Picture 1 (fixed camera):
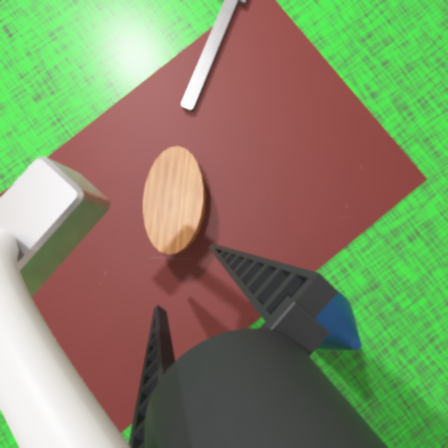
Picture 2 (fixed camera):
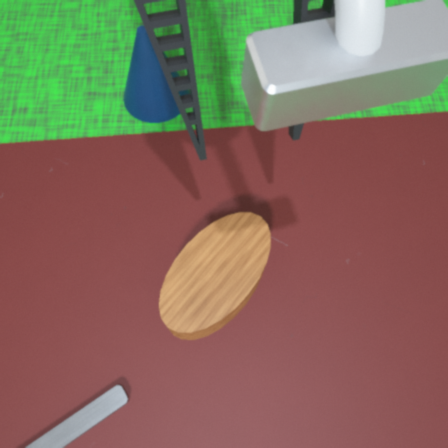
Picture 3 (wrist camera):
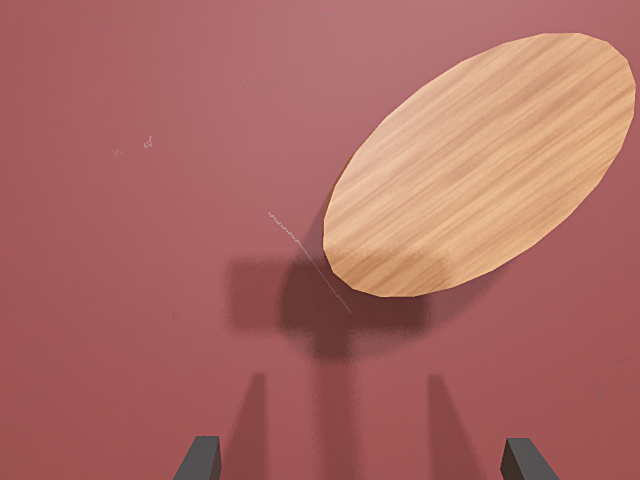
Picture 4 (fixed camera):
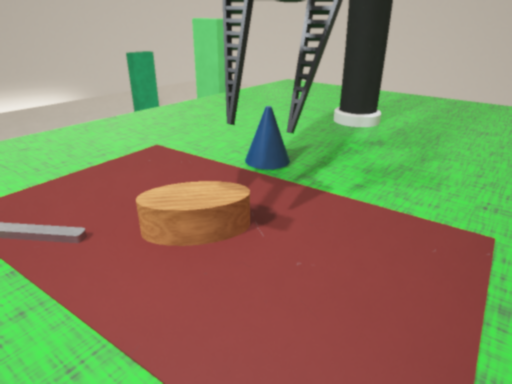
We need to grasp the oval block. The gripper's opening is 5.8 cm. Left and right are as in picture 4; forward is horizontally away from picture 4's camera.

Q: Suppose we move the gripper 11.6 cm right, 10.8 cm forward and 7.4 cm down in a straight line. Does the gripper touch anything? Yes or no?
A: No
